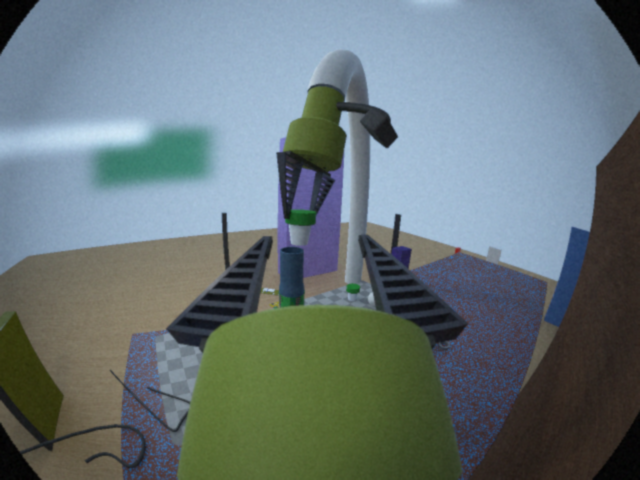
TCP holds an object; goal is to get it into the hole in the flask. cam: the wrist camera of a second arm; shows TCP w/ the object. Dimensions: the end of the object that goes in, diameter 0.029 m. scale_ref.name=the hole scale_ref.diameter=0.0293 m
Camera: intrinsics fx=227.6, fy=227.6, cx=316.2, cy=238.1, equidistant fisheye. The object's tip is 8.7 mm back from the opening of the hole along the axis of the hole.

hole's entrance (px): [291, 249]
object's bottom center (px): [299, 243]
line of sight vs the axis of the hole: 72 degrees
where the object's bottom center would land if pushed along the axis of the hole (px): [299, 249]
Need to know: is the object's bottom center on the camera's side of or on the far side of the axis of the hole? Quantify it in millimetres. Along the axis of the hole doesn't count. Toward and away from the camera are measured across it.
Unclear from this view: probably between 0.0 mm and 18.0 mm to the far side. A closer look or another angle would help.
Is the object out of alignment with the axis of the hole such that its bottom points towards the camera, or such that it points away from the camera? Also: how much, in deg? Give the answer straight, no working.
1 degree towards
